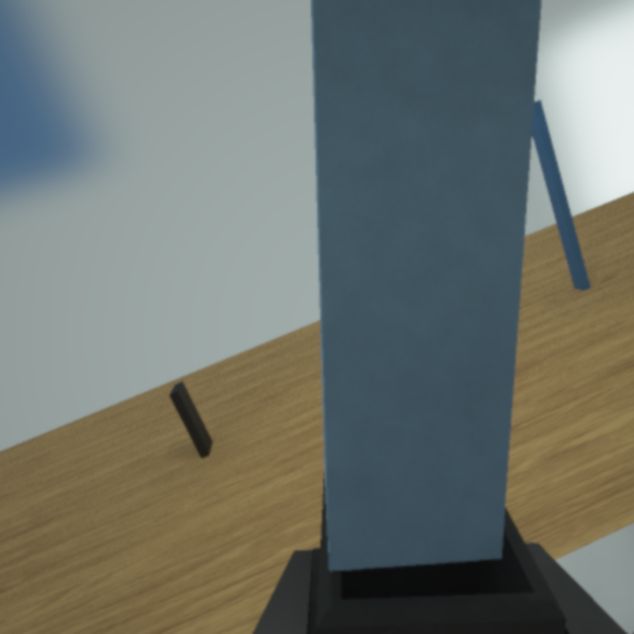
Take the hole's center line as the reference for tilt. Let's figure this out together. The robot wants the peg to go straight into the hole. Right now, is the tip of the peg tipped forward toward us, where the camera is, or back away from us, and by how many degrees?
Back away from us, 2 degrees.

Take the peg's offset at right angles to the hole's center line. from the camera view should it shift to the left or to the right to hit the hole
to the right

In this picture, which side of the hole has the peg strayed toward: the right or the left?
It has strayed toward the left.

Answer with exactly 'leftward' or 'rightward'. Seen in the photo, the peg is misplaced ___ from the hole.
leftward

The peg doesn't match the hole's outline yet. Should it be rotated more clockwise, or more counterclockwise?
It should be rotated more clockwise.

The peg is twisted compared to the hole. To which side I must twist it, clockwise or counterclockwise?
Clockwise

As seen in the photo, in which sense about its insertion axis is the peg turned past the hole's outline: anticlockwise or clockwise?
anticlockwise
